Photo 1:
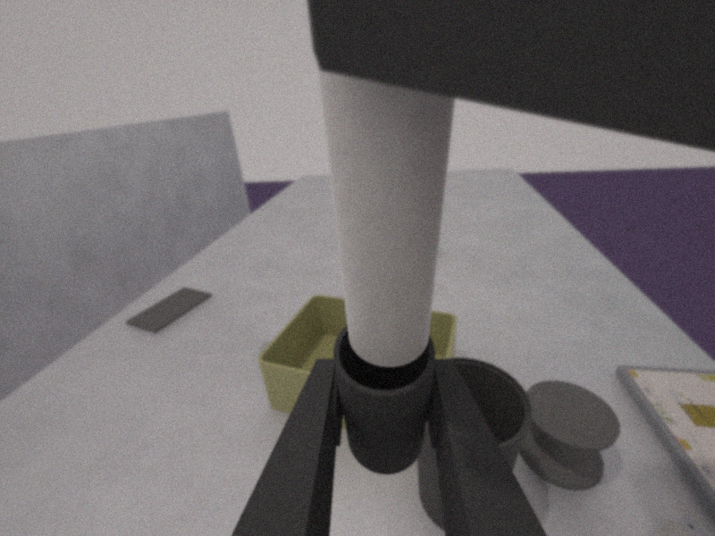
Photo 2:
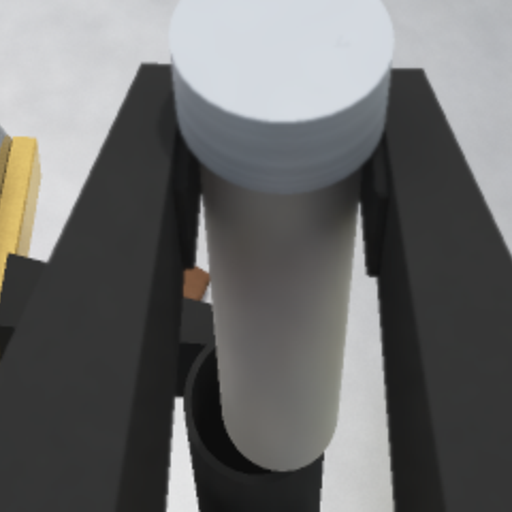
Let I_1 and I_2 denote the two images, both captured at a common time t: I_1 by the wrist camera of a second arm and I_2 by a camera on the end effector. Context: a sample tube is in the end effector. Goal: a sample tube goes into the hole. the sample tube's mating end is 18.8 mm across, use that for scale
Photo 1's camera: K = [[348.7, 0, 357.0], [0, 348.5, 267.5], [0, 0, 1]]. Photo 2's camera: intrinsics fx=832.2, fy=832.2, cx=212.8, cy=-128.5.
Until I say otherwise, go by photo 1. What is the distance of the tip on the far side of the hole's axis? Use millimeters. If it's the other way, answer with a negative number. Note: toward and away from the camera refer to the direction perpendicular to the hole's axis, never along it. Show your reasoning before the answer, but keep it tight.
Photo 1: tip at (388, 335), hole at (383, 349)
Photo 2: tip at (279, 405), hole at (255, 399)
Let g be the gap along the axis, d the offset away from photo 1's camera, and s the offset to the right in photo 1
s ≈ 1.1 mm
In photo 1 it looks 3.2 mm out along the axis: 0.6 g + 0.8 d - 0.01 s = 3.2
In photo 2 it looks 3.9 mm across the axis (right is positive): 1.0 d + 0.01 s = 3.9
Solving: g = 0.2 mm, d = 3.9 mm
Answer: 3.9

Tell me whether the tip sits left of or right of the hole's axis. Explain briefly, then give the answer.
Tip at (388, 335), hole at (383, 349)
Gap along the axis ≈ 0.2 mm
Pushed straight in, it lands at (388, 336)
Its miss has a component of 4.8 px right
Scale that way ≈ 4.25 px/mm
Offset = 4.8 / 4.25 = 1.1 mm
Answer: right
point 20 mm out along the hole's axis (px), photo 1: (382, 286)
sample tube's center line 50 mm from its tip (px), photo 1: (387, 118)
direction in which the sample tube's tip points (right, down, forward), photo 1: [0.06, 0.77, 0.64]
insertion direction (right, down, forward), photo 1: [0.06, 0.77, 0.64]
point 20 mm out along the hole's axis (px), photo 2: (252, 340)
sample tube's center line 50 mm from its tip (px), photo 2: (279, 233)
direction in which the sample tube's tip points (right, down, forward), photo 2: [0.05, 0.81, 0.58]
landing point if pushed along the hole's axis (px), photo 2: (279, 406)
